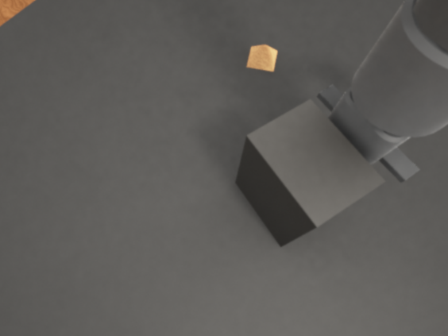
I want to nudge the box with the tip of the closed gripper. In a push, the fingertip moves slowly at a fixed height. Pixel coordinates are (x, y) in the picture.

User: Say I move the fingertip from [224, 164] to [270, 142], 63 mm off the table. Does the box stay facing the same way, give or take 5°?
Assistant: No
